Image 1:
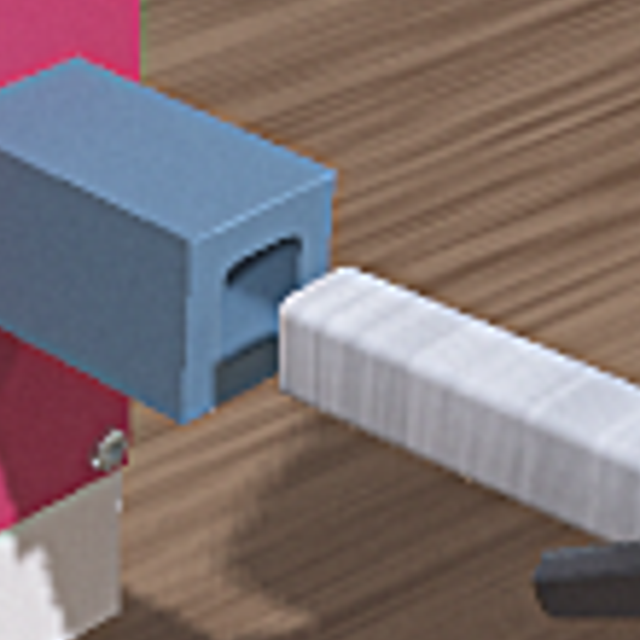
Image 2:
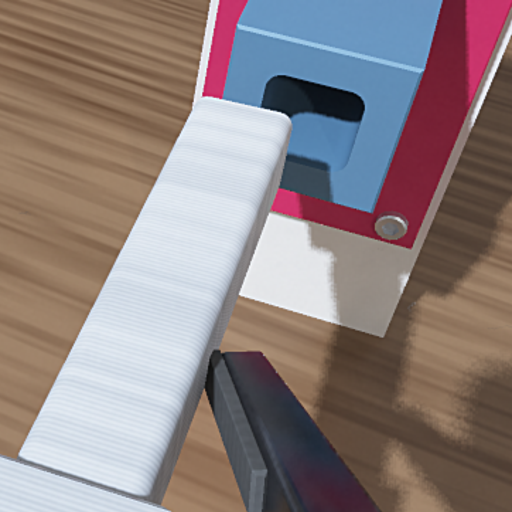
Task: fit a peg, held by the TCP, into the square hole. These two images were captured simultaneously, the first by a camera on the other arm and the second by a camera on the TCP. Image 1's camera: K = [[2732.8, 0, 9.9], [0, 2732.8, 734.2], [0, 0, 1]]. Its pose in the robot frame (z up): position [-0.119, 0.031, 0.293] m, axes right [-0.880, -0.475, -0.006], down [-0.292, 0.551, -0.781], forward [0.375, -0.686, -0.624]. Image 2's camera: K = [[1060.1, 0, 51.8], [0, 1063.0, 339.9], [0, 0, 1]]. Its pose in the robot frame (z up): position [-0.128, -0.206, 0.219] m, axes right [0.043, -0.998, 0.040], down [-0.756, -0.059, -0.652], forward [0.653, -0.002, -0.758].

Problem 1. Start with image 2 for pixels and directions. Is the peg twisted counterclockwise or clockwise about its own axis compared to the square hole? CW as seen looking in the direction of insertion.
counterclockwise
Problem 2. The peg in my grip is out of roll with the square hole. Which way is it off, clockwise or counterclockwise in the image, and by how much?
Counterclockwise, by 2°.
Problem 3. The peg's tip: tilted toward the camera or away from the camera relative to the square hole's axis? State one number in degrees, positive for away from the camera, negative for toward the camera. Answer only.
2
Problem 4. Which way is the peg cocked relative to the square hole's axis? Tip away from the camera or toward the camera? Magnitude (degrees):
away, 2°
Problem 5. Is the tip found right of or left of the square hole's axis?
left
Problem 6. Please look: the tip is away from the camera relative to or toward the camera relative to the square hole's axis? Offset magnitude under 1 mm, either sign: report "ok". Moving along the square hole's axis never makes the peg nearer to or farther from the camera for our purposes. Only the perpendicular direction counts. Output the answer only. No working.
toward
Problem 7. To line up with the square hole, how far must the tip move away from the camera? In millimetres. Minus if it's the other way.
4.1
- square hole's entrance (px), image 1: [260, 299]
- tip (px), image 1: [315, 330]
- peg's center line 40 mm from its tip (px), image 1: [595, 452]
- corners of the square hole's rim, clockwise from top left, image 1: [223, 268], [302, 229], [296, 329], [218, 369]
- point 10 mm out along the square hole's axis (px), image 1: [322, 329]
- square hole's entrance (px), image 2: [307, 124]
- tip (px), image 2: [237, 146]
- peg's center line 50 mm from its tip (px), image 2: [117, 422]
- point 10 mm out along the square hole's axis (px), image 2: [291, 167]
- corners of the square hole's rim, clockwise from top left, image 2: [268, 71], [369, 96], [343, 175], [250, 150]
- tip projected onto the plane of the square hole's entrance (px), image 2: [264, 83]
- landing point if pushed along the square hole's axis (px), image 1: [221, 284]
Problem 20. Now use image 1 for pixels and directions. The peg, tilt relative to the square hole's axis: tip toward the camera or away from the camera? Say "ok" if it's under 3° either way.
ok
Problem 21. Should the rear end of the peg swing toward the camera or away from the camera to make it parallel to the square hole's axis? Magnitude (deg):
away, 1°
